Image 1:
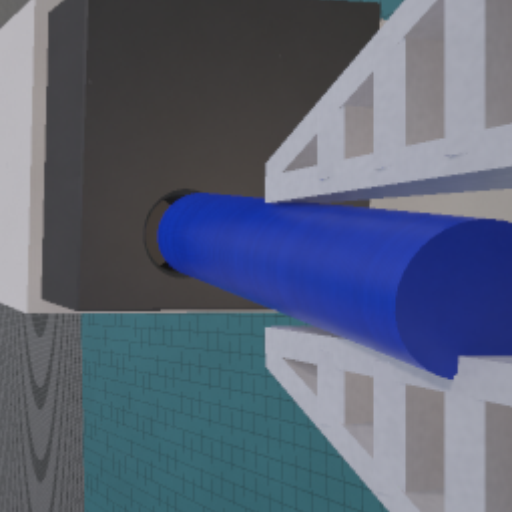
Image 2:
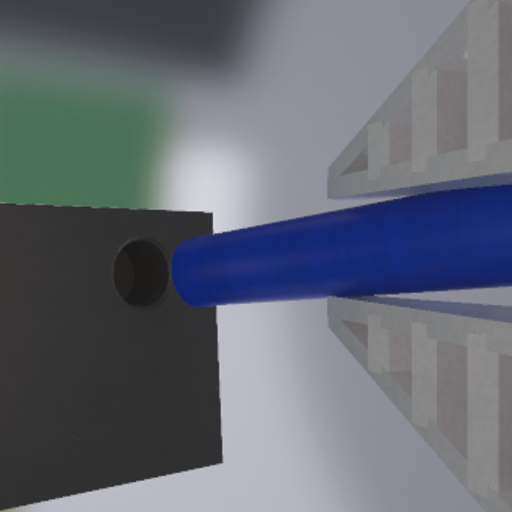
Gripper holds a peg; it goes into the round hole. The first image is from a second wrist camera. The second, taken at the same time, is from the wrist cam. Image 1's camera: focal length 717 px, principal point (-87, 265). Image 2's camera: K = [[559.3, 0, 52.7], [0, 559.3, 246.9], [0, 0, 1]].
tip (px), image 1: (199, 234)
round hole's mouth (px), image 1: (185, 233)
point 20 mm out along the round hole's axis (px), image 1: (265, 237)
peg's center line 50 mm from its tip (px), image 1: (456, 296)
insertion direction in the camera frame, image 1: [-0.16, -0.07, 0.99]
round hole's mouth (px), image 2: (143, 273)
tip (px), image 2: (195, 272)
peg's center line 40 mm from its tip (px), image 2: (457, 238)
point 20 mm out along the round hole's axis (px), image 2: (217, 270)
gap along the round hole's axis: 10.3 mm
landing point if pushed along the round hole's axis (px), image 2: (159, 273)
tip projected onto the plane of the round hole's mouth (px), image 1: (163, 233)
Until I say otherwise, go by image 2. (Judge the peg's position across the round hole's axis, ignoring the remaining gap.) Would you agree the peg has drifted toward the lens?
No
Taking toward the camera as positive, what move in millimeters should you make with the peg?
3.7 mm
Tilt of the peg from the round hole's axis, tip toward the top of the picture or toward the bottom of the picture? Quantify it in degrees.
down, 4°
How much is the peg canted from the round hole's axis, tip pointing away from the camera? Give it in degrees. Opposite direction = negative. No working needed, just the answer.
-9
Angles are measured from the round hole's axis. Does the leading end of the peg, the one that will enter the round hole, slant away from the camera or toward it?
toward
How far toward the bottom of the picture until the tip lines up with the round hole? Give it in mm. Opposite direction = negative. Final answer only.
-0.1
